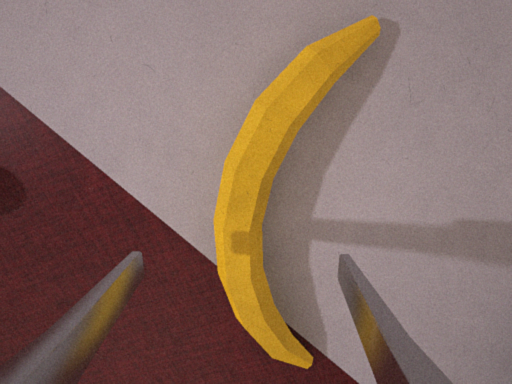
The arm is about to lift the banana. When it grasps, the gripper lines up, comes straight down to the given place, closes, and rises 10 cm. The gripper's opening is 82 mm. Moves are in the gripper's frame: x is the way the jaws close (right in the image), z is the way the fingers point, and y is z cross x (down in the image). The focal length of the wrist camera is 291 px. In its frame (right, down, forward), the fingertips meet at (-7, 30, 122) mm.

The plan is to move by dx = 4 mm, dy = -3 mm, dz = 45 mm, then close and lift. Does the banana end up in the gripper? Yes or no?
Yes

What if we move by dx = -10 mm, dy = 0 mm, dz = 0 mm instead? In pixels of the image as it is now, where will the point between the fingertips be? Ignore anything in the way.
(215, 263)
